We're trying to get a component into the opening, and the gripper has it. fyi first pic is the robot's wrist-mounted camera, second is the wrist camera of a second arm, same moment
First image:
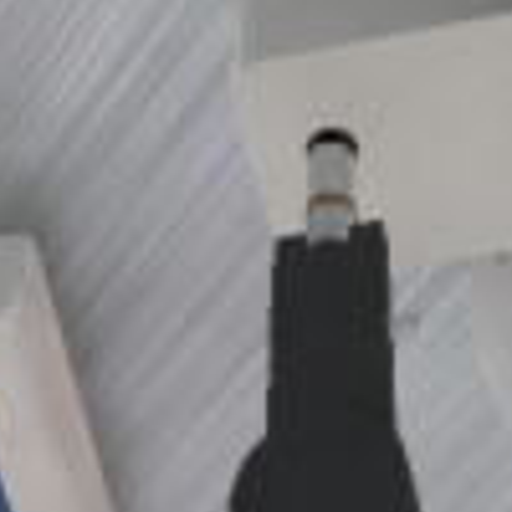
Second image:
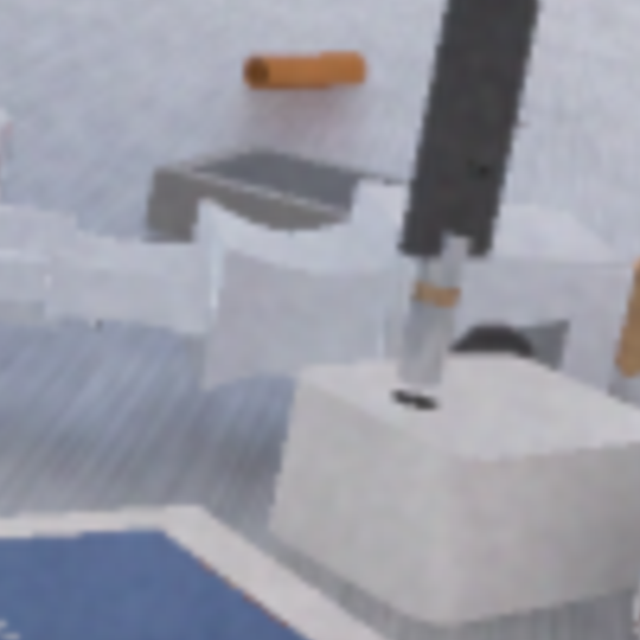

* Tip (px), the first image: (331,161)
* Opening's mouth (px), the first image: (332,150)
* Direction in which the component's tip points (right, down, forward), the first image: [-0.01, -0.64, 0.77]
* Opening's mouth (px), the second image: (414,400)
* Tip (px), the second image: (417,380)
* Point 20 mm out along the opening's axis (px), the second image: (449,231)
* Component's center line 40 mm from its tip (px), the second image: (487,36)
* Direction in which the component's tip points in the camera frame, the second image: [-0.17, 0.96, 0.24]
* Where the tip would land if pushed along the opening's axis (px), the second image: (413,400)
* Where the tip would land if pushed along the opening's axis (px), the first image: (331,150)
